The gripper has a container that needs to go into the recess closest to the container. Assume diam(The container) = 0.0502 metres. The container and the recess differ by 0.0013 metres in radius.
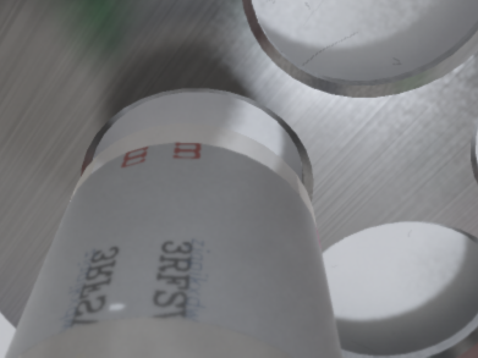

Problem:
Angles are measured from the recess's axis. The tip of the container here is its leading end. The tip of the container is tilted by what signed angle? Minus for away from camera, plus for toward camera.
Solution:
-2°
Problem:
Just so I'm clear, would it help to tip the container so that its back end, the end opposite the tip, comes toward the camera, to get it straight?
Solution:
No
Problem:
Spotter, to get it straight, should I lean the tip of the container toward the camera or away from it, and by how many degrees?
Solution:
Toward the camera, 2°
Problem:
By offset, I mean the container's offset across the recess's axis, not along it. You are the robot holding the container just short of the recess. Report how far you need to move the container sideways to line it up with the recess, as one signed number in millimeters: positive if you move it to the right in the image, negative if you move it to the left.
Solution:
+1.0 mm
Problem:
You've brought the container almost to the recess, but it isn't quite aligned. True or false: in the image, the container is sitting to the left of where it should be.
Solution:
True
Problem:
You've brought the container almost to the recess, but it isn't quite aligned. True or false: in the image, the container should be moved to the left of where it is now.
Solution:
False
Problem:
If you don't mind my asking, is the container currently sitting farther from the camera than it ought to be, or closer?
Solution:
closer
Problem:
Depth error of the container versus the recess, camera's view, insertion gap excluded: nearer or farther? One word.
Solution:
nearer
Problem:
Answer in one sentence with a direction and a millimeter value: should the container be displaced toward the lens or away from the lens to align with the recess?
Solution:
It should be displaced 6.9 mm away from the lens.
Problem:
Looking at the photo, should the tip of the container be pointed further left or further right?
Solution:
It should be pointed further left.
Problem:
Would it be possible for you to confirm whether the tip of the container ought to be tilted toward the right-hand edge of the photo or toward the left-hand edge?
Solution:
It ought to be tilted toward the left-hand edge.
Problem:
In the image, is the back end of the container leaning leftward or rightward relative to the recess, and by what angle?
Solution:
Leftward, 3°
